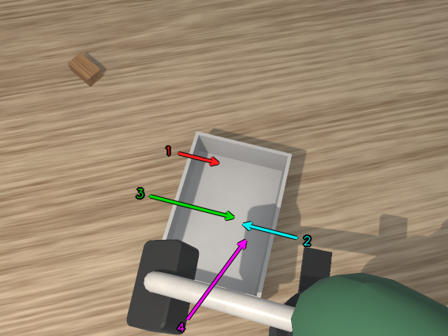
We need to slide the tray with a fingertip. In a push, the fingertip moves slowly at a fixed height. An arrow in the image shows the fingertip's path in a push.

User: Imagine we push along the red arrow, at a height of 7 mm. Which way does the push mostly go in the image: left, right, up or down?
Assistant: right

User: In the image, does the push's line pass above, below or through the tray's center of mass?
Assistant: Above it

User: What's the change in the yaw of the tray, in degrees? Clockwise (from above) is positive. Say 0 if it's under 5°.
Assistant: 16
